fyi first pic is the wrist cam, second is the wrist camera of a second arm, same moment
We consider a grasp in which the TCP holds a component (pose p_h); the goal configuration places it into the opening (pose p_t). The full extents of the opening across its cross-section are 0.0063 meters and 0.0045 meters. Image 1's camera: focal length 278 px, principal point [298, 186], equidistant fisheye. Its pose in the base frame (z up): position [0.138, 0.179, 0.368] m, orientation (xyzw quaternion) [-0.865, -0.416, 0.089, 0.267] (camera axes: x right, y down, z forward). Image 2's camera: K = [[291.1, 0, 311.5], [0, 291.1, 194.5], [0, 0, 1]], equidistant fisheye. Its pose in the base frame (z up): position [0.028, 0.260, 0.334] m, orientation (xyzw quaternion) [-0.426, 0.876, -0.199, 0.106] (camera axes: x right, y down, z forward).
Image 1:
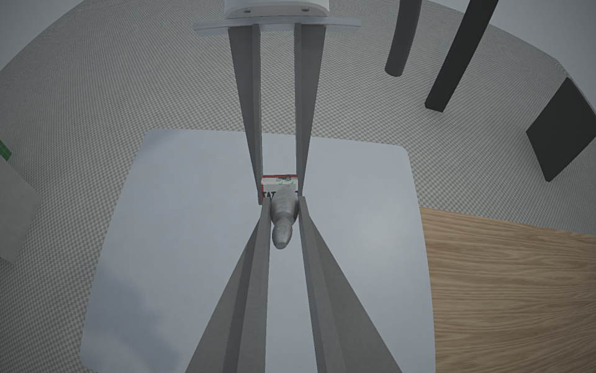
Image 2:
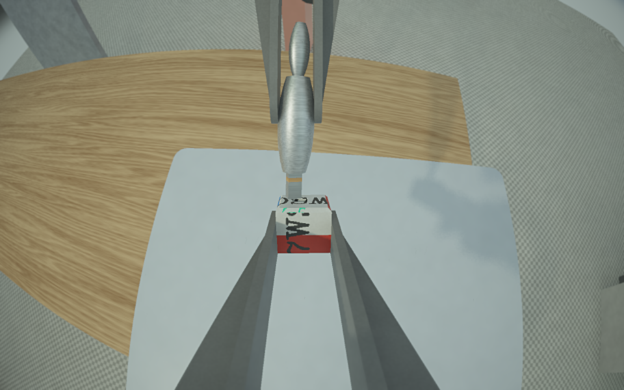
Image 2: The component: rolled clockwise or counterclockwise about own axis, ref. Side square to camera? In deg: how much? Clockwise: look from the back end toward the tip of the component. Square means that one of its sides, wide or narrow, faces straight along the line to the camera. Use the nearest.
Hard to tell from this view: probably between 4.0° counterclockwise and 38.0° counterclockwise. I'd look again from closer, or from another side.
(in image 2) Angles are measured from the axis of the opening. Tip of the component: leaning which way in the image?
Left
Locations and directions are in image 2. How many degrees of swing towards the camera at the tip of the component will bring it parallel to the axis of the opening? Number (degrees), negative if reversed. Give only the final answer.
-1.5
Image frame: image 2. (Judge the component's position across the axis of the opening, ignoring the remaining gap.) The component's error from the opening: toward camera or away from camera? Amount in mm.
Toward camera, 8 mm.
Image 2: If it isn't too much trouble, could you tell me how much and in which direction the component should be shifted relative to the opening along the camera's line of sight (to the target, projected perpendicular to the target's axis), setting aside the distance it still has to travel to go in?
8 mm away from the camera
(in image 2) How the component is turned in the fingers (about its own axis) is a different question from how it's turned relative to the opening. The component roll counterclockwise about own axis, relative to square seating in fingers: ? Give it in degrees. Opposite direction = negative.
+18.8
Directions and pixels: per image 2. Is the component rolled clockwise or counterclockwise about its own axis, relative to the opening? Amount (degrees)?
18.7° counterclockwise
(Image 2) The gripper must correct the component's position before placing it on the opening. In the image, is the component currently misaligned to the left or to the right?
To the left
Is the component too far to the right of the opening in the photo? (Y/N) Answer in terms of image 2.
N
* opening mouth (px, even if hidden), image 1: [282, 200]
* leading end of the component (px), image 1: [286, 188]
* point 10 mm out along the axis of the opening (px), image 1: [282, 205]
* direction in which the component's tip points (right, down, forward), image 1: [-0.01, -0.28, 0.96]
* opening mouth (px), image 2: [300, 199]
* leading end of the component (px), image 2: [293, 197]
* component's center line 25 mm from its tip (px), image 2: [295, 134]
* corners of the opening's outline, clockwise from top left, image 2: [292, 198], [307, 198], [307, 201], [292, 201]
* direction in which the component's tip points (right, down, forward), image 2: [-0.05, 0.96, 0.26]
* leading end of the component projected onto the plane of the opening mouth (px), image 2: [293, 206]
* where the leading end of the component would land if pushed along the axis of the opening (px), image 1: [286, 187]
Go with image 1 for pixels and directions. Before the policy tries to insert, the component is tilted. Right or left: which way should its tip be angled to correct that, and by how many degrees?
Left, 2.6 degrees
